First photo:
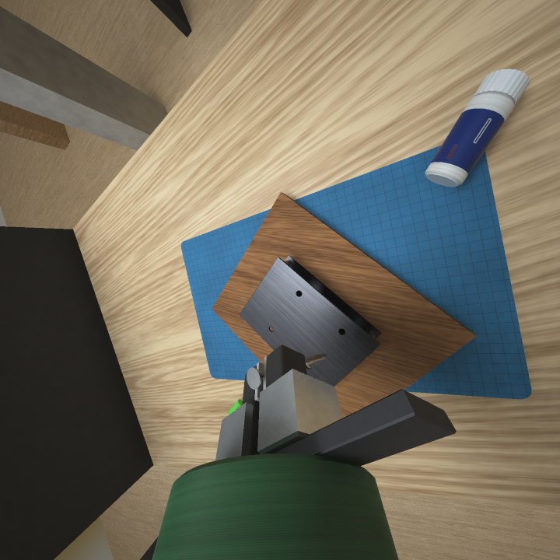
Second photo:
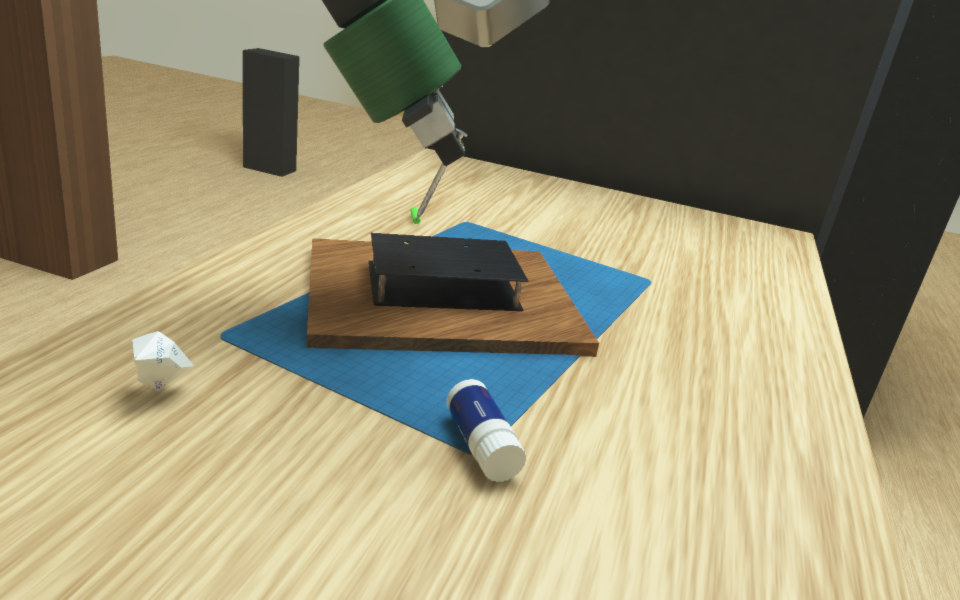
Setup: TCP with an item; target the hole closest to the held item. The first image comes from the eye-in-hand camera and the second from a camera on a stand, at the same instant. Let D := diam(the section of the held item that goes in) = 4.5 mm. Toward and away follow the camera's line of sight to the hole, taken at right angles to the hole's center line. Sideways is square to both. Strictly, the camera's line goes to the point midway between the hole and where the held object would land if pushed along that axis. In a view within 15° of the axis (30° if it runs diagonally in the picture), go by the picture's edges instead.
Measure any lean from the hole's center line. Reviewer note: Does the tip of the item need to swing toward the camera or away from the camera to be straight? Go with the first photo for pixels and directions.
The tip needs to swing 6° toward the camera.

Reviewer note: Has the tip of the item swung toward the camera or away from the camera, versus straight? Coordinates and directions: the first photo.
The tip has swung 6° away from the camera.

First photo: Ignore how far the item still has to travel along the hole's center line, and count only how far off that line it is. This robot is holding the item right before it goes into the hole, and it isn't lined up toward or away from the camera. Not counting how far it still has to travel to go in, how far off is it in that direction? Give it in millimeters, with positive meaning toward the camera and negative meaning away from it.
-6.0 mm

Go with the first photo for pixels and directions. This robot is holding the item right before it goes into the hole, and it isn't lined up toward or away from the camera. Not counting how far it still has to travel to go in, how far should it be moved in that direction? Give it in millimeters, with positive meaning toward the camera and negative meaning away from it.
+6.0 mm

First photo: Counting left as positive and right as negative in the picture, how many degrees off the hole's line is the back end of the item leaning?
19°

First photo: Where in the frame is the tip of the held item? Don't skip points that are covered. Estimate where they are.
x=327, y=354

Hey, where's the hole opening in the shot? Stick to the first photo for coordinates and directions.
x=341, y=331

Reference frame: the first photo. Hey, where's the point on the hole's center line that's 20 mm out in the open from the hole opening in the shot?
x=337, y=341

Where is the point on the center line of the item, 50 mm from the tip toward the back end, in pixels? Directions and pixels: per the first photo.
x=283, y=368

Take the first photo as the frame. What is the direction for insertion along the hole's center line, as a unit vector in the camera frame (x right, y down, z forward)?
[0.45, -0.12, 0.88]

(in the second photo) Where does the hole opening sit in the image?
x=412, y=266

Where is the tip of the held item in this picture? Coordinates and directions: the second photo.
x=416, y=220

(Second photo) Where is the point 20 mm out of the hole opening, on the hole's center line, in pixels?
x=414, y=242

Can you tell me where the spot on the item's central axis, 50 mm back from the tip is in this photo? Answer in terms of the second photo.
x=446, y=161

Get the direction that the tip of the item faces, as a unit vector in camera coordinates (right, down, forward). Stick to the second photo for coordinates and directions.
[-0.46, 0.82, 0.34]

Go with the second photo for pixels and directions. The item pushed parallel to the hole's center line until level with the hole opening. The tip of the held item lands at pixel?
x=411, y=263

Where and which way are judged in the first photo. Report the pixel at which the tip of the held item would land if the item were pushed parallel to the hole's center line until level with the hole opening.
x=337, y=336

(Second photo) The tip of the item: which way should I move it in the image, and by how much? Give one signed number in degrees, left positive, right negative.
-20°

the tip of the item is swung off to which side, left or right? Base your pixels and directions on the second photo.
left
